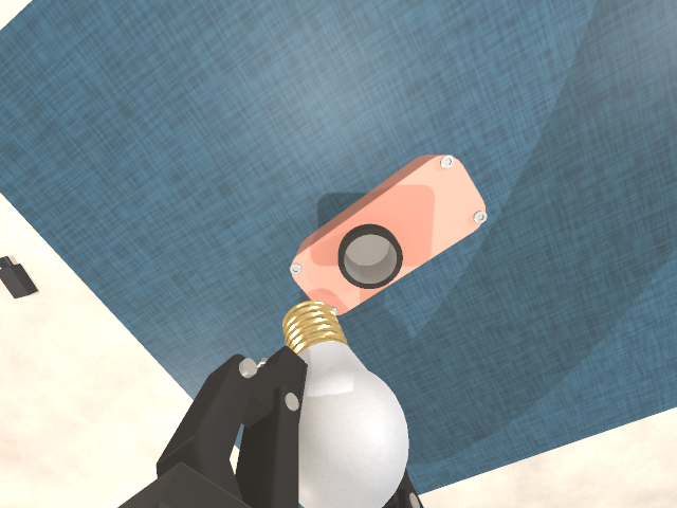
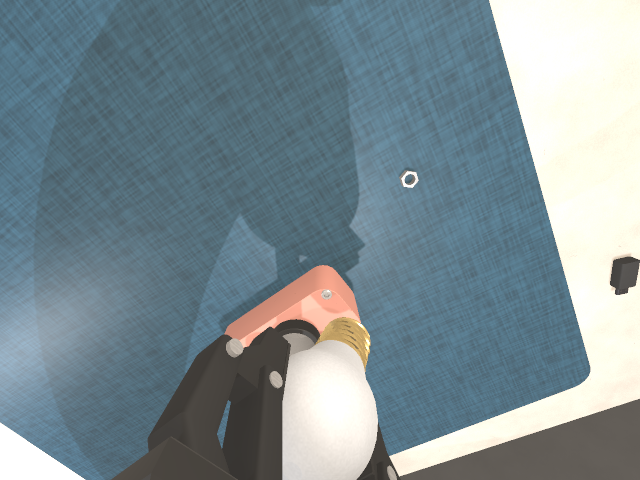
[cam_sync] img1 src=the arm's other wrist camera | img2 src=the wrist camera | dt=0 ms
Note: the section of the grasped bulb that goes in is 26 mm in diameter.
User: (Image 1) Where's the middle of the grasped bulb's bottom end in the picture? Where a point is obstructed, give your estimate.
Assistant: (308, 320)

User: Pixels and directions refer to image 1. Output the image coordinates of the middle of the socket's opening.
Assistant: (370, 259)

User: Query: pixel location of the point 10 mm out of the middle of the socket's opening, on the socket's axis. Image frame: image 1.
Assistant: (371, 267)

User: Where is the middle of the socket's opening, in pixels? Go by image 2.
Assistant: (294, 350)

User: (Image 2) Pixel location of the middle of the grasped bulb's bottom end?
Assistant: (346, 339)

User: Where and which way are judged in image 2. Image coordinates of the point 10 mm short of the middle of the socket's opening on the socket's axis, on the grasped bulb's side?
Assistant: (293, 362)

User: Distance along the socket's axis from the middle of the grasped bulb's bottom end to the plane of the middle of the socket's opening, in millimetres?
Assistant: 18.0 mm

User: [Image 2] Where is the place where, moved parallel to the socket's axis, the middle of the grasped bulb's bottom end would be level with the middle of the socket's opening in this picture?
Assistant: (343, 317)

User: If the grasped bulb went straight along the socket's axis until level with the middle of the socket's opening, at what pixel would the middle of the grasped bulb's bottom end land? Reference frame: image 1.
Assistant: (312, 301)

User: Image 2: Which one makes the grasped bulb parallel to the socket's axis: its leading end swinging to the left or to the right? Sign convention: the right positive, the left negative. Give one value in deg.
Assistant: -18

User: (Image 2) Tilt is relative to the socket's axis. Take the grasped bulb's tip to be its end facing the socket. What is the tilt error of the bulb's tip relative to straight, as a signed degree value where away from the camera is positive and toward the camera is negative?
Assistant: +13°

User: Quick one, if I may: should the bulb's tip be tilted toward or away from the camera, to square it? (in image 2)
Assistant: Toward

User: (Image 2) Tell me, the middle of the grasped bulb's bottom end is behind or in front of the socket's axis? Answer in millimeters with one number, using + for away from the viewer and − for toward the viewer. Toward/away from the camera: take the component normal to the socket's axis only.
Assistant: -23.8

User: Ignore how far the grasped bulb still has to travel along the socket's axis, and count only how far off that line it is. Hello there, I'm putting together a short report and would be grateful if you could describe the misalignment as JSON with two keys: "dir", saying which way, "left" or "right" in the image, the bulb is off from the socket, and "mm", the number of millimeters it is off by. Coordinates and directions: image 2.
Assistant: {"dir": "right", "mm": 30.0}

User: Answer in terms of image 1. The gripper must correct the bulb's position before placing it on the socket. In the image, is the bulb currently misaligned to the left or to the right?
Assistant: To the left

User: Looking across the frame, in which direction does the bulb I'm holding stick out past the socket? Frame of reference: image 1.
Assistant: To the left.
